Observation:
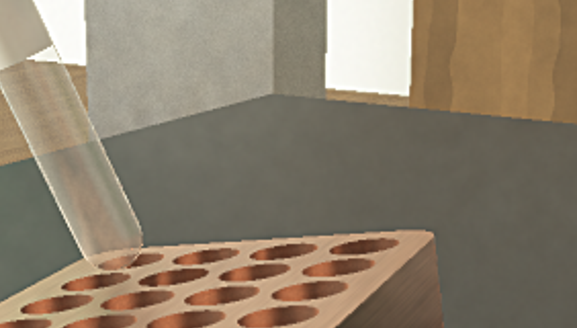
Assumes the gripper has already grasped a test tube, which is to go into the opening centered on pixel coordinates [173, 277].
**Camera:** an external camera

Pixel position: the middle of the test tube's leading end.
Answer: (123, 266)
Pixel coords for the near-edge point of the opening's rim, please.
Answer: (175, 284)
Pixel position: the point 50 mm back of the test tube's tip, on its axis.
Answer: (29, 69)
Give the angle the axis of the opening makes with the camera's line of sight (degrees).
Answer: 78°
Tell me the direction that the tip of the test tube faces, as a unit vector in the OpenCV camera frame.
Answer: [0.39, 0.84, 0.38]
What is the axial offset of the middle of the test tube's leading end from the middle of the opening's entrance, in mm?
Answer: 2.8 mm
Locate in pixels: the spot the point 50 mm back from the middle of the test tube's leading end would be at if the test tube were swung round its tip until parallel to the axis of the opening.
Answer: (86, 52)
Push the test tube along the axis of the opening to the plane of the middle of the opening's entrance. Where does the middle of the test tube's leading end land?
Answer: (125, 278)
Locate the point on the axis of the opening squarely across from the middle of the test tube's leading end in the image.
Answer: (171, 265)
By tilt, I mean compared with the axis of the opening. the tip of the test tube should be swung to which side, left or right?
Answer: left
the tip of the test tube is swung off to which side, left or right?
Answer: right
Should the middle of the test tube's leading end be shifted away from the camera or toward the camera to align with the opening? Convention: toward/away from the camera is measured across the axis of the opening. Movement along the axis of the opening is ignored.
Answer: toward
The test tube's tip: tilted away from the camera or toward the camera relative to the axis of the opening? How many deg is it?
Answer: away, 2°
